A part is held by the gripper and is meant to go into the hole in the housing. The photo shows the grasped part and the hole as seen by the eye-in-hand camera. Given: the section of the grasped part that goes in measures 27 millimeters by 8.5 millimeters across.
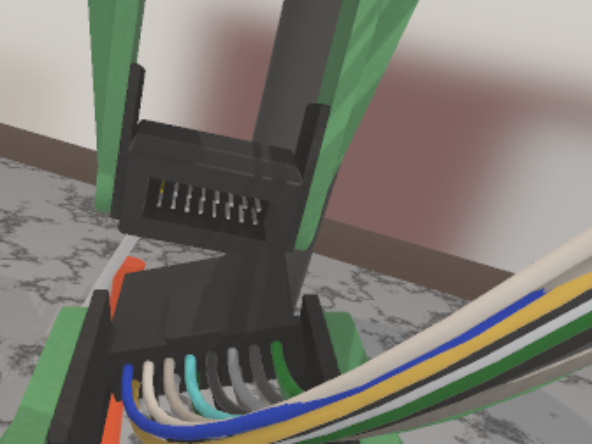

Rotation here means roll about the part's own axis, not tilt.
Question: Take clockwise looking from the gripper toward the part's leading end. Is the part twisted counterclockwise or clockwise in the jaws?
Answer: Counterclockwise
